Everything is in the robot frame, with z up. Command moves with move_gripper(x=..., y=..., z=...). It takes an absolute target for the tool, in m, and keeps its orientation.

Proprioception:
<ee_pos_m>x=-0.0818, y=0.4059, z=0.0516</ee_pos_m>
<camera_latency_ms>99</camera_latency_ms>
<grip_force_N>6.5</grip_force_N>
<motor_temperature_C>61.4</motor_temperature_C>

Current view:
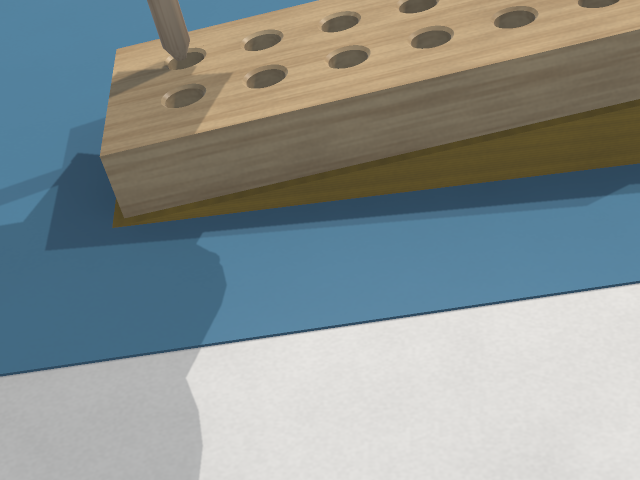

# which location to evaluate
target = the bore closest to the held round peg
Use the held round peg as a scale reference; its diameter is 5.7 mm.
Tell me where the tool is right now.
x=-0.0818, y=0.4059, z=0.0516
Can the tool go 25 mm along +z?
move_gripper(x=-0.0818, y=0.4059, z=0.0766)
